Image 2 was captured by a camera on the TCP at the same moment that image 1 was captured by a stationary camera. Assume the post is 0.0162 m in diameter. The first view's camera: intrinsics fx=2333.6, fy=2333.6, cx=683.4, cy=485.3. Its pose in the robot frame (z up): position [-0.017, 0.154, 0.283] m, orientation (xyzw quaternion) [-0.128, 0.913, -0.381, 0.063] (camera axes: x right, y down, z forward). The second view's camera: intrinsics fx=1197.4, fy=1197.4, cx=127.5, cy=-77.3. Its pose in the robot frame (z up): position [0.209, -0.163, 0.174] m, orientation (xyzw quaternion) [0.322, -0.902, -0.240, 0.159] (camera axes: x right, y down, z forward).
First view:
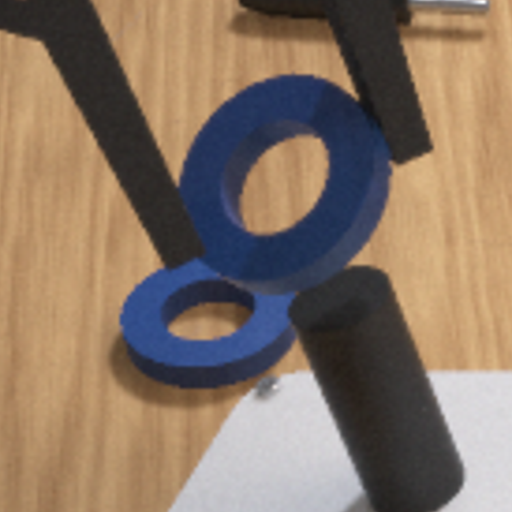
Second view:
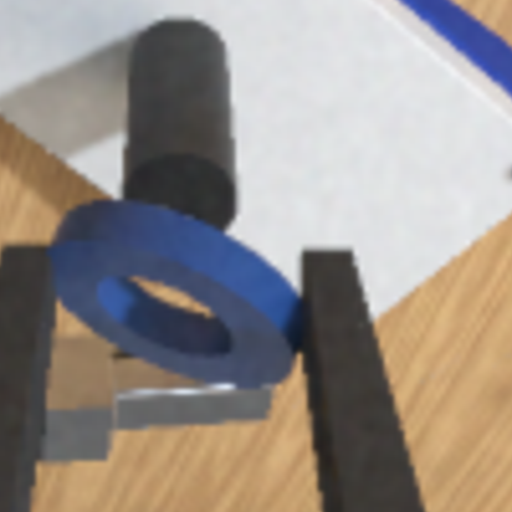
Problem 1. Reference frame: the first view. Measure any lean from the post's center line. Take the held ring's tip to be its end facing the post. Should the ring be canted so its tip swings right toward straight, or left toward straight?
Left
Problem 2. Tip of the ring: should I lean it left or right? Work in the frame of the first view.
Left.
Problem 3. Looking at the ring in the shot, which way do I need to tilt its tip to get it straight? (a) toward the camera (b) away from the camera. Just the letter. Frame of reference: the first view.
a
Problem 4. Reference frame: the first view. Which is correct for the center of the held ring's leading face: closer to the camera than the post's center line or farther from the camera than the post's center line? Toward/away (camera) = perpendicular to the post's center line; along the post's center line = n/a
farther
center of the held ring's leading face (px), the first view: [293, 192]
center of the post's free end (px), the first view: [339, 298]
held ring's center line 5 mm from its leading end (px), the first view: [276, 178]
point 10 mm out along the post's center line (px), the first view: [317, 244]
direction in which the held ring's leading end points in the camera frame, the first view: [0.35, 0.28, 0.90]
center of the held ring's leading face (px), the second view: [180, 275]
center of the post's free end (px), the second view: [179, 202]
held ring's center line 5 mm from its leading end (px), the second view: [165, 312]
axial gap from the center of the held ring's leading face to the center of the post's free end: 18 mm
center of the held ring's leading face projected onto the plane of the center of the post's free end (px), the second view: [180, 186]
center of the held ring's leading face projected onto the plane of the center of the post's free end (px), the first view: [334, 289]
